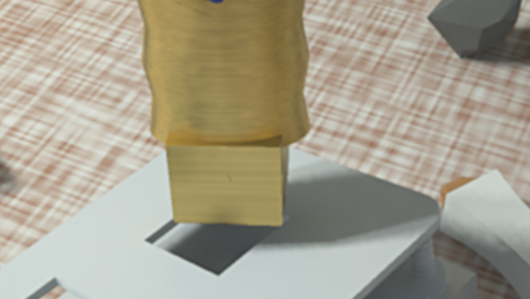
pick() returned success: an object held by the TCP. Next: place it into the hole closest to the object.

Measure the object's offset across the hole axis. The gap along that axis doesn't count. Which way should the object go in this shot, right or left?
It should go left.
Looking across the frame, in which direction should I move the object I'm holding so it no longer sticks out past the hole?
To the left.
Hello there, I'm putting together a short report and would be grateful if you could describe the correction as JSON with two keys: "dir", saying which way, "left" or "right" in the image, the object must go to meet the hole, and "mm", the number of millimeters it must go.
{"dir": "left", "mm": 5.3}
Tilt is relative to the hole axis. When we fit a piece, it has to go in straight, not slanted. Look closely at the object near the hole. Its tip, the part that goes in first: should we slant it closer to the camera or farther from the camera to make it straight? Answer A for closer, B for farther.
A
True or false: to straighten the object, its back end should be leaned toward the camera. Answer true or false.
false
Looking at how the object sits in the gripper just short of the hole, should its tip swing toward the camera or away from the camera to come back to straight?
Its tip should swing 3.8° toward the camera.
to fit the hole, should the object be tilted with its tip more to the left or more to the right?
right
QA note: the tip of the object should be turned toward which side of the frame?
Right
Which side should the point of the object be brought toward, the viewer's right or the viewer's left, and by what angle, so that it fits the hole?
The viewer's right, 6.3°
